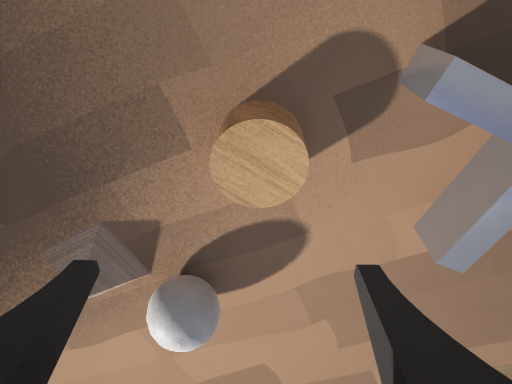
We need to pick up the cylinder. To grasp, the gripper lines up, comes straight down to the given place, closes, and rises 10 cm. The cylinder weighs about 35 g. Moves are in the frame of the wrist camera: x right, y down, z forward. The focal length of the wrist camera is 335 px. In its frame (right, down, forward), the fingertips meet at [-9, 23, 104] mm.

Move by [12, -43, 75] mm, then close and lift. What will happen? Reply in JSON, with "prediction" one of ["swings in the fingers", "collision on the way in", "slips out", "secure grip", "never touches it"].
{"prediction": "secure grip"}

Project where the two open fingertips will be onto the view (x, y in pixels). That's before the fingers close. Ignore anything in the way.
[186, 154] and [335, 156]
